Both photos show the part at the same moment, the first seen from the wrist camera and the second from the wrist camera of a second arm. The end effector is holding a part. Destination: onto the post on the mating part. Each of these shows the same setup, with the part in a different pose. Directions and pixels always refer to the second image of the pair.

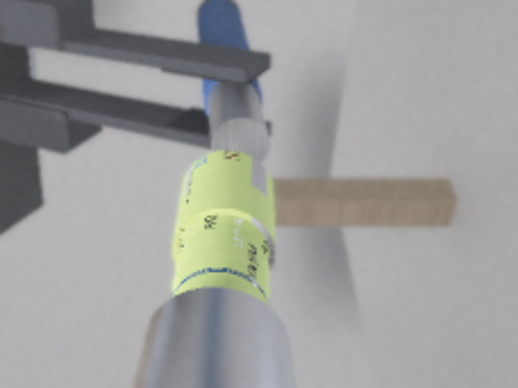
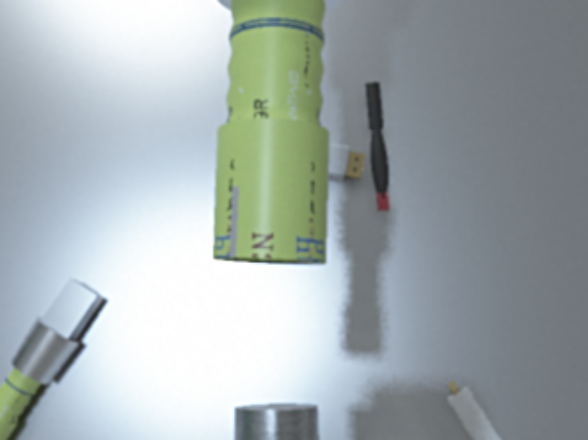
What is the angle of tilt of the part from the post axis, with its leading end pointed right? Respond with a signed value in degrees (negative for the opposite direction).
-3

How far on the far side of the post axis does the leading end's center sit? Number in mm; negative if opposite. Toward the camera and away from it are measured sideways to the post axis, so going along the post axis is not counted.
-4.3

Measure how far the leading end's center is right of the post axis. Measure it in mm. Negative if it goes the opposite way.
-0.7

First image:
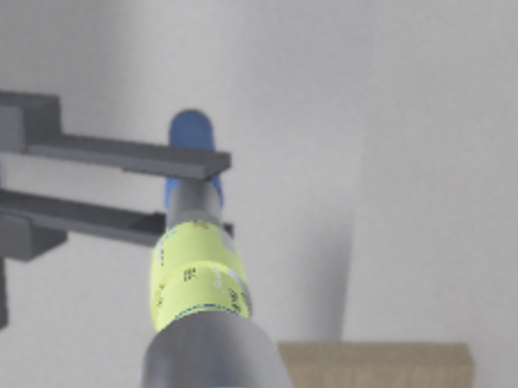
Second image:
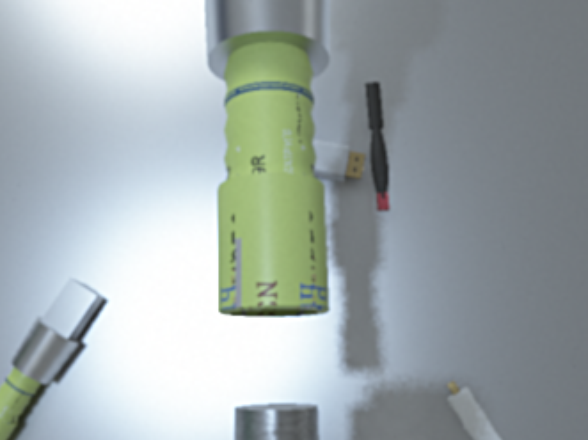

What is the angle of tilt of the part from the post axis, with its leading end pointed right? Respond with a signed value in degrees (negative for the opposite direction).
0

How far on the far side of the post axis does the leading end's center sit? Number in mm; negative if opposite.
-0.2

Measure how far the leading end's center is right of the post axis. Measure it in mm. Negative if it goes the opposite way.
-0.1

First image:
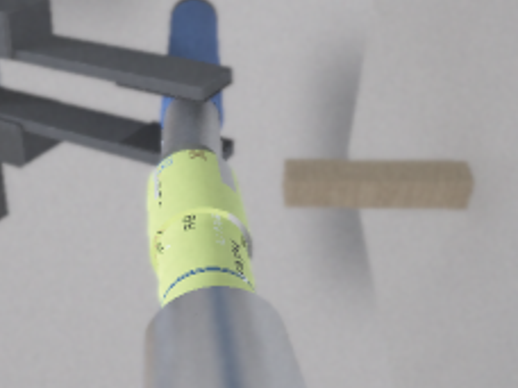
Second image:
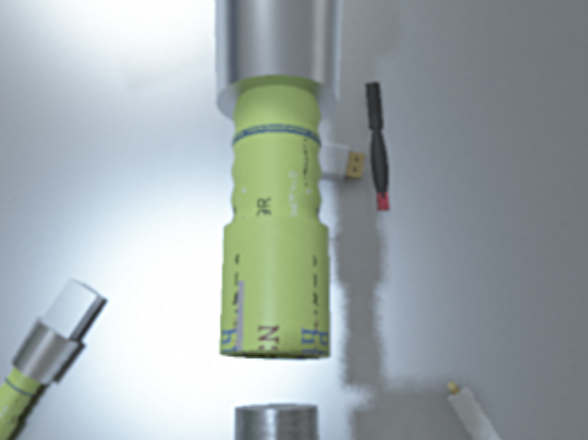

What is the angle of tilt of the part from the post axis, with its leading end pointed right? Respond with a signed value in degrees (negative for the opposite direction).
-2

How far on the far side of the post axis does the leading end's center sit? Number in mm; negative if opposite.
0.5

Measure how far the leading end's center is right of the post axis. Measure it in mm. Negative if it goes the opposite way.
-0.1
